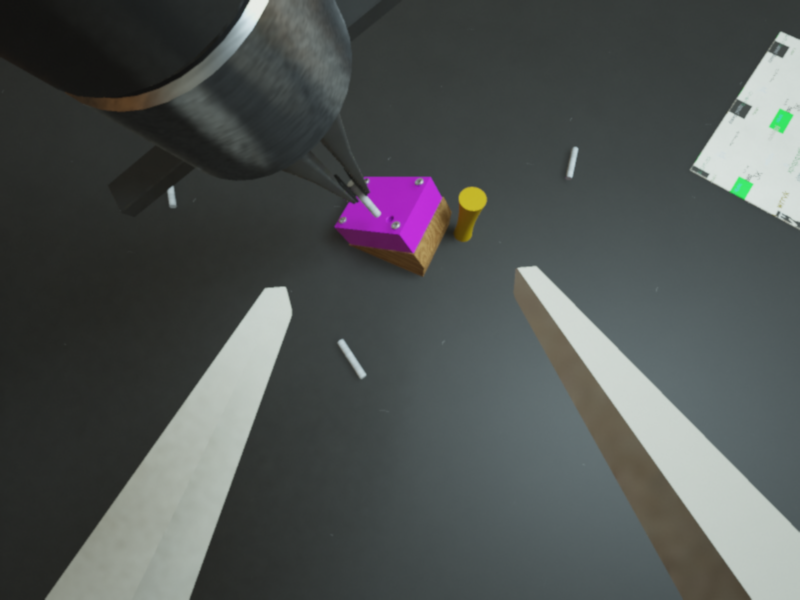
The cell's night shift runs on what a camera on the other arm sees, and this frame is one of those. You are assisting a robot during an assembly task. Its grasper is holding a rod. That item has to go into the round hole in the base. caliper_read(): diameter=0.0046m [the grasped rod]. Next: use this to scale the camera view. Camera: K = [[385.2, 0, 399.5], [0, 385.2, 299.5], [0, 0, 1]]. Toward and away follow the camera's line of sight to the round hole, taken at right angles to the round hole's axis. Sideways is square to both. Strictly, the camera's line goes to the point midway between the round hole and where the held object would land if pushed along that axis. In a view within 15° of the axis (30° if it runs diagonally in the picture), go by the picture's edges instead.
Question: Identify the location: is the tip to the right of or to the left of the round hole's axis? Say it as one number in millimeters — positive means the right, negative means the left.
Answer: -5

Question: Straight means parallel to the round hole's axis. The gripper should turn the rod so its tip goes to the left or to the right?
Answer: So the tip goes to the left.

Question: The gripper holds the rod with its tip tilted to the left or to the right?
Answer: The tip is tilted to the right.
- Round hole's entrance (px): (389, 219)
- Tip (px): (377, 214)
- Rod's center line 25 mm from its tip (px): (354, 188)
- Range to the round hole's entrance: 25.3 cm

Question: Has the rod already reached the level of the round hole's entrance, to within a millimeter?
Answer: No
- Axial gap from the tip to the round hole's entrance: 10 mm
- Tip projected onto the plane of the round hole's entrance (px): (385, 224)
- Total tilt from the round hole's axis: 3 degrees
